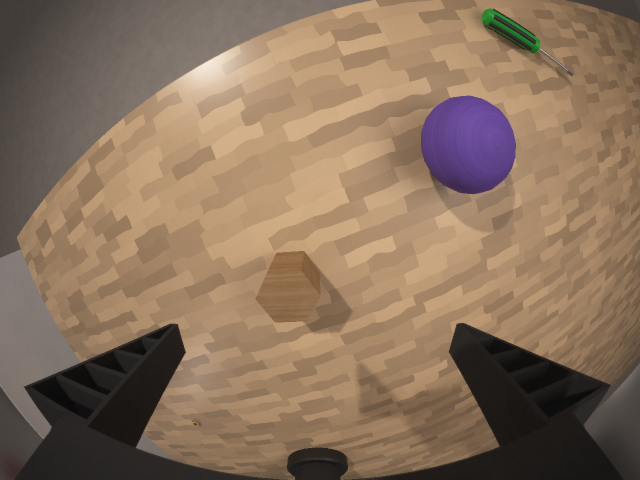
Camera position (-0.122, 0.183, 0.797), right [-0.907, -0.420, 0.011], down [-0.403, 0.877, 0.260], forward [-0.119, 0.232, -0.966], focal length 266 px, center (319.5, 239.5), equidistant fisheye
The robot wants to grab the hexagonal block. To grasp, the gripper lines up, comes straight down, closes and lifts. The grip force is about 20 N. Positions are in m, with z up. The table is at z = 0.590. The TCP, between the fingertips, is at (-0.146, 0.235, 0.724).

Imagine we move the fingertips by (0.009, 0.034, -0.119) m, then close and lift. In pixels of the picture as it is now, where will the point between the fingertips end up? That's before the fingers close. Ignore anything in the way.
(289, 280)

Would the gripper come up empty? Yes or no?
No
